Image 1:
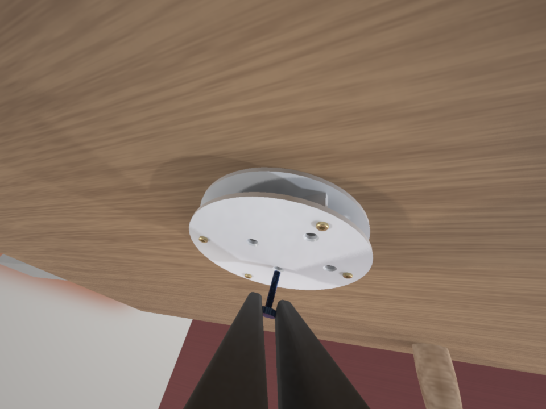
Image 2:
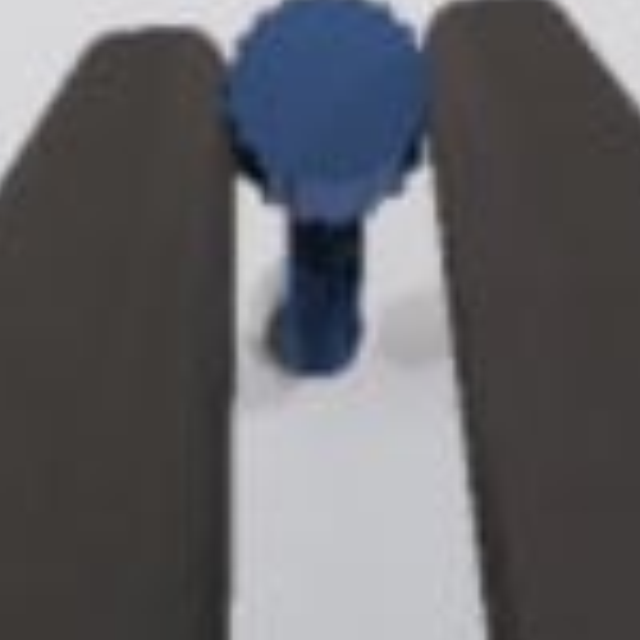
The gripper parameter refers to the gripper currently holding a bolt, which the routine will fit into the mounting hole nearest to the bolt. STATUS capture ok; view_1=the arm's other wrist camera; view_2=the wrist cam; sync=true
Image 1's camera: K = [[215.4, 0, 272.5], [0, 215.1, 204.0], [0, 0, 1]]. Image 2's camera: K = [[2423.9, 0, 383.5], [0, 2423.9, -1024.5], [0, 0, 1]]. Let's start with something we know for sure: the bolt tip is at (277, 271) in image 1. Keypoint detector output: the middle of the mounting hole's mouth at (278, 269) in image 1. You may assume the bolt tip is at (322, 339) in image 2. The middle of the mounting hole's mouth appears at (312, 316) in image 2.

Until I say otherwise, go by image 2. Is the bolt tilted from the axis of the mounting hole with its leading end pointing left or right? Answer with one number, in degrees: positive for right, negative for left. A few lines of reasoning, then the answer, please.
Leading end at (322, 339)
20 mm back along its center line: (327, 126)
If it were straight, that would be at (301, 142)
The difference has a component of 28.3 px right
At about 21.74 px/mm, that's 28.3 / 21.74 = 1.3 mm
Its rear end leans asin(1.3 / 20) = 4° that way, so its leading end points left
So: -4
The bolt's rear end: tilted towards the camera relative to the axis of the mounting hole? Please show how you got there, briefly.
If it were straight, the bolt would be seen about 23° from end-on
It's seen about 25° from end-on
Its rear end leans 25 - 23 = 2° away from the camera, so its leading end points towards the camera
So: no
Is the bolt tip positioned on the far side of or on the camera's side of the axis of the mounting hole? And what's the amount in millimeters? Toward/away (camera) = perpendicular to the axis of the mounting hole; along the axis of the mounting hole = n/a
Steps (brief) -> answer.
Image 2: leading end at (322, 339), mounting hole at (312, 316)
Image 1: leading end at (277, 271), mounting hole at (278, 269)
Let g be the gap along the axis, d the offset away from image 2's camera, and s the offset to the right in image 2
s ≈ 0.4 mm
In image 2 it looks -1.1 mm out along the axis: 0.4 g + 0.91 d = -1.1
In image 1 it looks 1.4 mm out along the axis: 0.92 g + 0.38 d - 0.03 s = 1.4
Solving: g = 2.5 mm, d = -2.3 mm
So: camera's side, 2.3 mm
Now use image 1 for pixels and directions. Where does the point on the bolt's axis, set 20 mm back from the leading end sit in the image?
(268, 308)
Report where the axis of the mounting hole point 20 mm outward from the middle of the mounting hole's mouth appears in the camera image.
(271, 304)
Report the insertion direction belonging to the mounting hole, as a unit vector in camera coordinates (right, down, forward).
[0.19, -0.76, 0.62]
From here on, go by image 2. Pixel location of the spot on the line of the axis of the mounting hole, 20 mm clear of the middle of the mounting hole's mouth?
(290, 123)
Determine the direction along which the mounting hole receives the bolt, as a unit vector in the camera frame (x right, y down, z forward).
[0.03, 0.79, 0.61]
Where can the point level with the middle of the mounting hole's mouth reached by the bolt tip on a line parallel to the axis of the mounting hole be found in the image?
(325, 360)
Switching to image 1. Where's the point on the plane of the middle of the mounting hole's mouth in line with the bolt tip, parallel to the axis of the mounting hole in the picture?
(278, 267)
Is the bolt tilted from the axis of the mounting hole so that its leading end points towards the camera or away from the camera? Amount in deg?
towards, 1°
